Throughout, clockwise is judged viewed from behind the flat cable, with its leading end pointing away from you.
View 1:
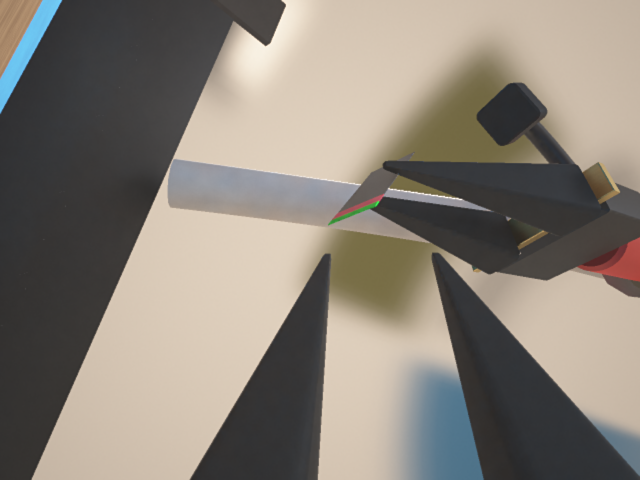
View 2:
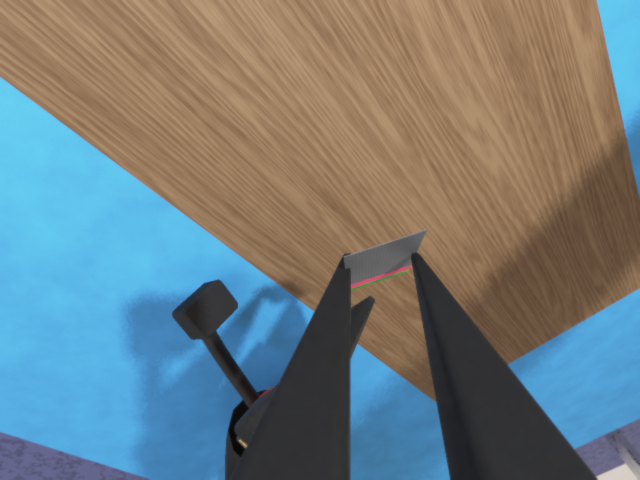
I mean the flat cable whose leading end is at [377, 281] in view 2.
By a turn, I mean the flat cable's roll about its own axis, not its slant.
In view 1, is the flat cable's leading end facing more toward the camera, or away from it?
toward

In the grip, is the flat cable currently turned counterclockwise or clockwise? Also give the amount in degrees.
counterclockwise, 18°
